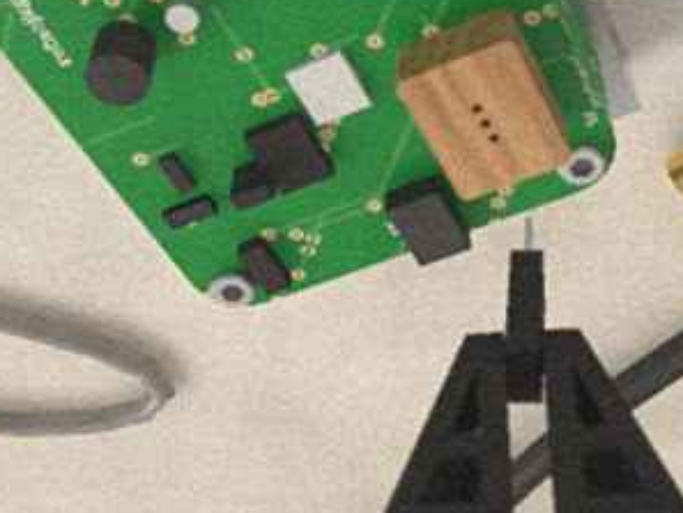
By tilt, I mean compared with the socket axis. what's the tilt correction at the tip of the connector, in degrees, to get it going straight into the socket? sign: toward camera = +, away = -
-2°

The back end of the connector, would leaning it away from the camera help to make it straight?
No

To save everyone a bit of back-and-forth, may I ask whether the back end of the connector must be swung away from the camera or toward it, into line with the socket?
Toward

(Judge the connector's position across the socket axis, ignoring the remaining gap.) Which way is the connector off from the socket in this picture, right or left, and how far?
Right, 3.9 mm

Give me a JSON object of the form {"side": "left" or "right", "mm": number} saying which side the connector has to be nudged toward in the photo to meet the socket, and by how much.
{"side": "left", "mm": 3.9}

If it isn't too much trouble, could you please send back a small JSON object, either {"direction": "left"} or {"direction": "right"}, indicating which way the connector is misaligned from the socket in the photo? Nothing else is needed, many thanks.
{"direction": "right"}

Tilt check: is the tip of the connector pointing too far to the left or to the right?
right

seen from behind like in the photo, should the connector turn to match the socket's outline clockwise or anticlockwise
anticlockwise

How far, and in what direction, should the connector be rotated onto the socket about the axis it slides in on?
20 degrees counterclockwise

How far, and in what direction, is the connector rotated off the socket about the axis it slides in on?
20 degrees clockwise

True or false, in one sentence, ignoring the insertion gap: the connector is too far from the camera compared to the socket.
True, it is too far from the camera.

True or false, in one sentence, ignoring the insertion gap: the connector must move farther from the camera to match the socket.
False, it must not move farther from the camera.
